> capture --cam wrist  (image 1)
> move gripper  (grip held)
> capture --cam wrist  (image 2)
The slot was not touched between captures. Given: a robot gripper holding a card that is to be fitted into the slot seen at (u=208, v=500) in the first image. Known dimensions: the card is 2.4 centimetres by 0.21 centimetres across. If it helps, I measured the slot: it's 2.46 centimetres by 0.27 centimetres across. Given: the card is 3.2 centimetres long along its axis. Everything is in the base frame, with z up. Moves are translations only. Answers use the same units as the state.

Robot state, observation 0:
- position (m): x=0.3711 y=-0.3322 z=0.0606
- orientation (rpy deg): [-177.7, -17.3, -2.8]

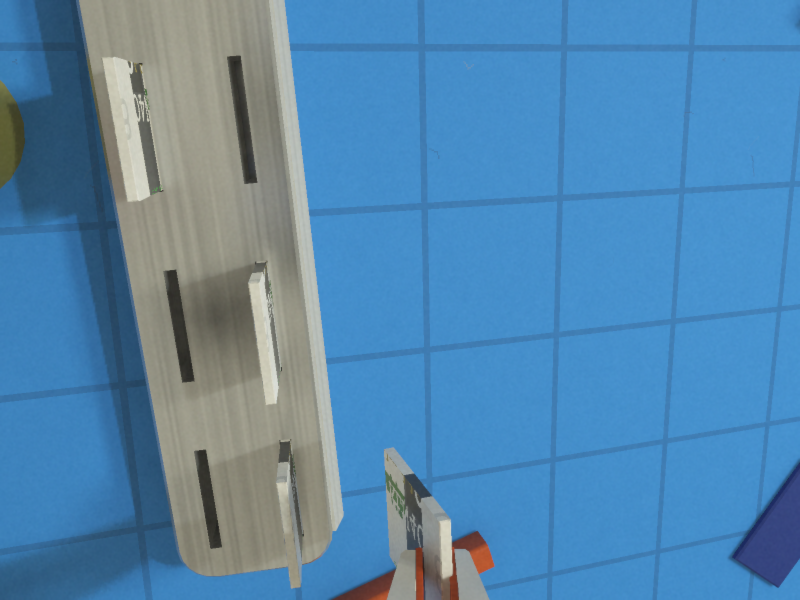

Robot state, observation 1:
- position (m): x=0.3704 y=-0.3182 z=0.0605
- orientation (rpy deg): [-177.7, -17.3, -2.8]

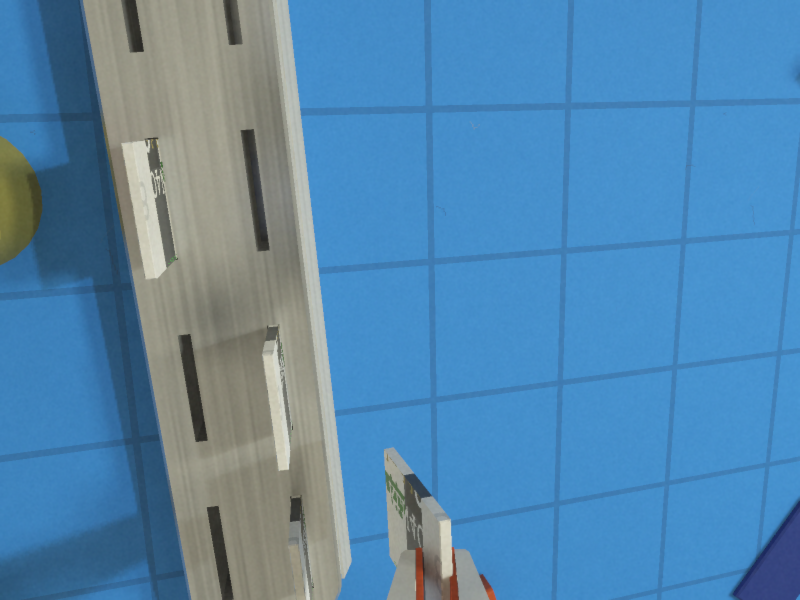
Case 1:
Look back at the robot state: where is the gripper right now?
x=0.3704 y=-0.3182 z=0.0605
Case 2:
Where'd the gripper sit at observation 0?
x=0.3711 y=-0.3322 z=0.0606
